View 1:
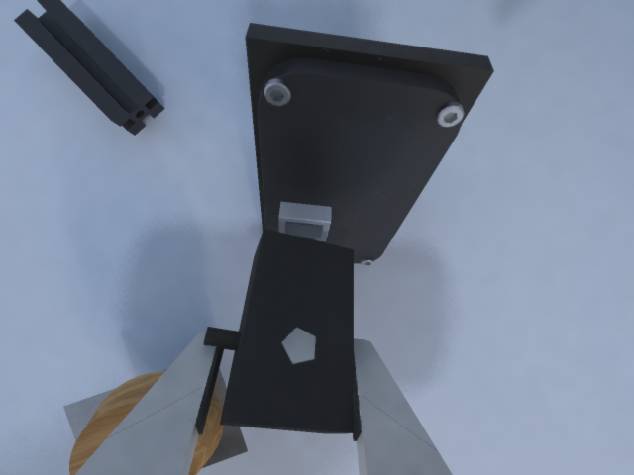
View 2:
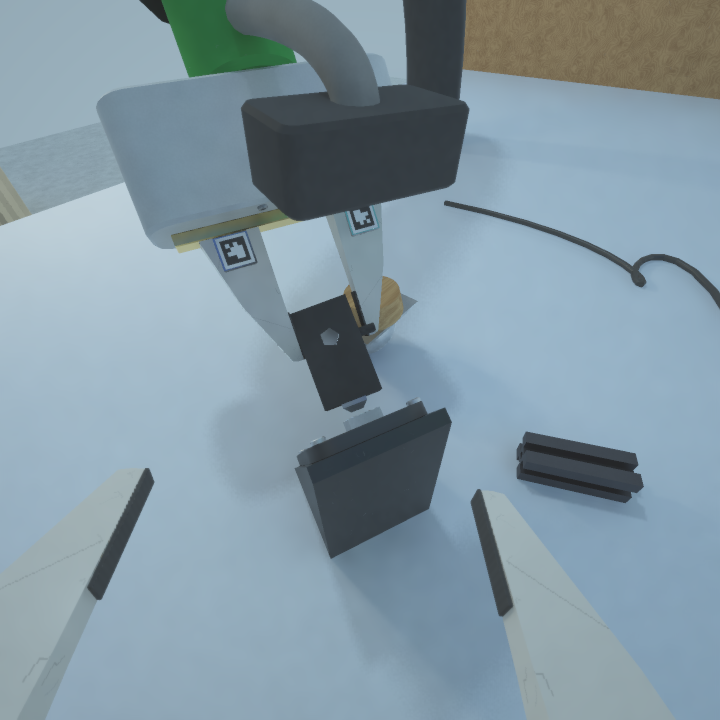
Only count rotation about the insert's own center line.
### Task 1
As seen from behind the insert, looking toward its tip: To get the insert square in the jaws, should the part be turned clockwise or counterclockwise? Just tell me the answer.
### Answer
counterclockwise
